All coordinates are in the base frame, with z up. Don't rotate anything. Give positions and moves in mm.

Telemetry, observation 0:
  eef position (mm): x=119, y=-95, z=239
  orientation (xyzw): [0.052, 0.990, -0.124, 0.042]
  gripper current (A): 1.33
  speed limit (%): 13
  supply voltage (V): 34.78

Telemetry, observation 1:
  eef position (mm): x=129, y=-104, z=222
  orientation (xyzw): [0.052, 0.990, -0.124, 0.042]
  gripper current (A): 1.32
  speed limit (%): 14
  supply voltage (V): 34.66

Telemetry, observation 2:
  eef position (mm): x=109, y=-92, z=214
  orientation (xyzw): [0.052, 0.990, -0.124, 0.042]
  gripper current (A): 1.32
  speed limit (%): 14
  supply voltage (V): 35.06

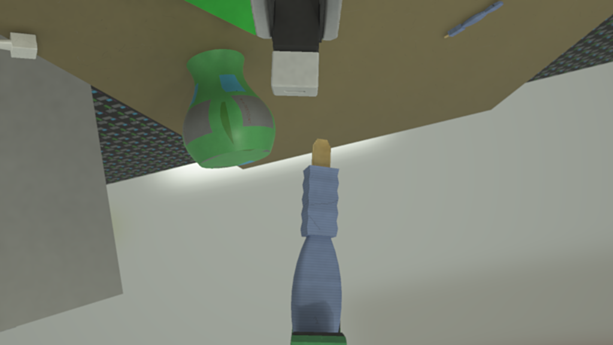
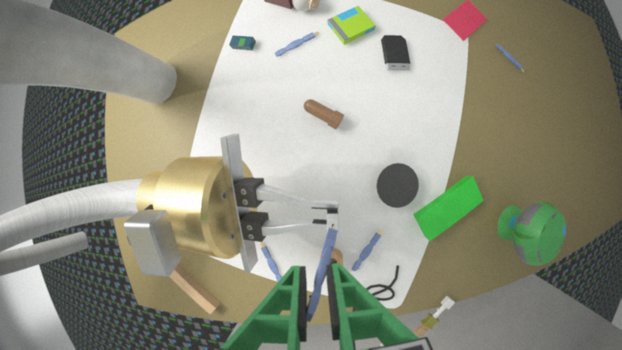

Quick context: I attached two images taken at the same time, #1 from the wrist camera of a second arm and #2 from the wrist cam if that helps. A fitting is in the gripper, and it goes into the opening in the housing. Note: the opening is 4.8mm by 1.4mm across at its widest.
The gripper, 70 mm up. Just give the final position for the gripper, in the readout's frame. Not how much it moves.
x=109, y=-92, z=284

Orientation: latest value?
[0.052, 0.990, -0.124, 0.042]
